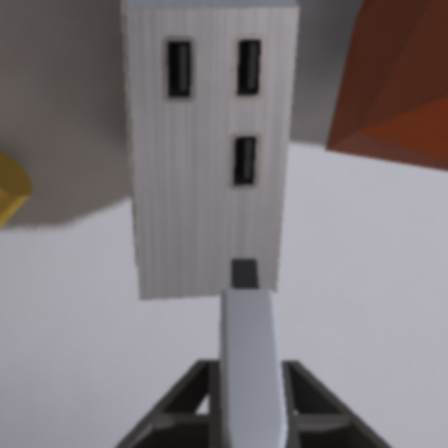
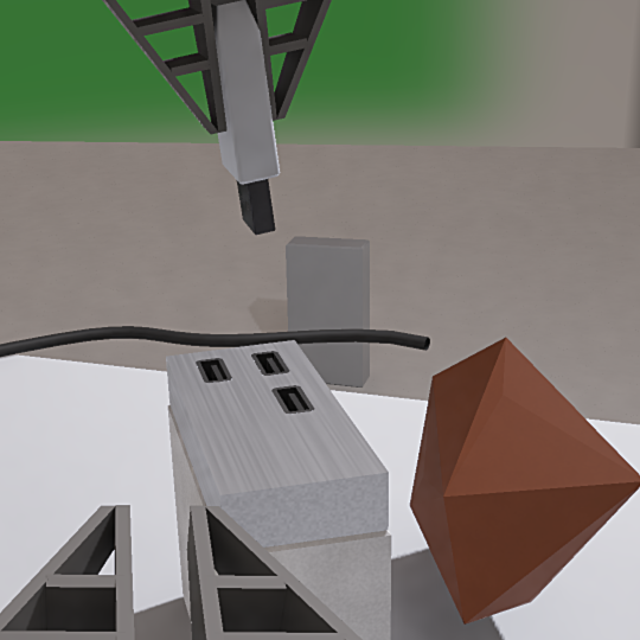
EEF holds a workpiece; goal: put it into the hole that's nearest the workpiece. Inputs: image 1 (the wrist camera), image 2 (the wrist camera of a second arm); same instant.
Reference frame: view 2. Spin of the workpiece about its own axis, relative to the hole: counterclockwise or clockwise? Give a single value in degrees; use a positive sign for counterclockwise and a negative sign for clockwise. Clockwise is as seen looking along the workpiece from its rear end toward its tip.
0

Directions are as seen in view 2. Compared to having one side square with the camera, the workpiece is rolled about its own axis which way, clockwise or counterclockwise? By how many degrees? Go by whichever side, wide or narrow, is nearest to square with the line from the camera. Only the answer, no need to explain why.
Counterclockwise, 11 degrees

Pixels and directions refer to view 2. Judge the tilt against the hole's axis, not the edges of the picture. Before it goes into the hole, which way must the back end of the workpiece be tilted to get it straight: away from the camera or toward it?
The back end must be tilted 2° away from the camera.

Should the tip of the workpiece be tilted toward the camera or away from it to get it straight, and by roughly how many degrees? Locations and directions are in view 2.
Toward the camera, 2°

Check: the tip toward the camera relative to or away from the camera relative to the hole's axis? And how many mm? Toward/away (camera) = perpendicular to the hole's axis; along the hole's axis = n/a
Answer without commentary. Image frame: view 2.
Toward, 2 mm

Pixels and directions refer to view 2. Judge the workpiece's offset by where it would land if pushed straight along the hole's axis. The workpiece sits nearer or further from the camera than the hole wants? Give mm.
Nearer, 2 mm.

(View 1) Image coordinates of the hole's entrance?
x=244, y=161

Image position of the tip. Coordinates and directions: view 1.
x=242, y=285

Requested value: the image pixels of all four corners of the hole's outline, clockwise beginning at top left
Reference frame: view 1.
x=234, y=136, x=256, y=136, x=253, y=184, x=233, y=185

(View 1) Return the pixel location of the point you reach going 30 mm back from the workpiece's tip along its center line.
x=249, y=411

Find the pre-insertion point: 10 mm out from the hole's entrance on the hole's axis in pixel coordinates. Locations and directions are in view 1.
x=251, y=184

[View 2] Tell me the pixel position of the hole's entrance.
x=292, y=399

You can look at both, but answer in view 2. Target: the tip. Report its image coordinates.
x=258, y=225

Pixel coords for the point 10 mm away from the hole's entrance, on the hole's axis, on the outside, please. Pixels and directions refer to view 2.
x=291, y=359

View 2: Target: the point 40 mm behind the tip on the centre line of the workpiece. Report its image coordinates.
x=229, y=33

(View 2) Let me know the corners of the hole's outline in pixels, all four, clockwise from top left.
x=276, y=389, x=295, y=387, x=309, y=409, x=289, y=412

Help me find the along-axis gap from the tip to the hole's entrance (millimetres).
42 mm

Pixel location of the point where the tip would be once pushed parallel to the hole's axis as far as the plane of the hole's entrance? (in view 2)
x=266, y=404

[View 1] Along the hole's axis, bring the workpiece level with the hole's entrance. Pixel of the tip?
x=215, y=166

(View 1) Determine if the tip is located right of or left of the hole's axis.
Left

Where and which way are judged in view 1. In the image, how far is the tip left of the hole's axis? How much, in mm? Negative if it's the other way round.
6
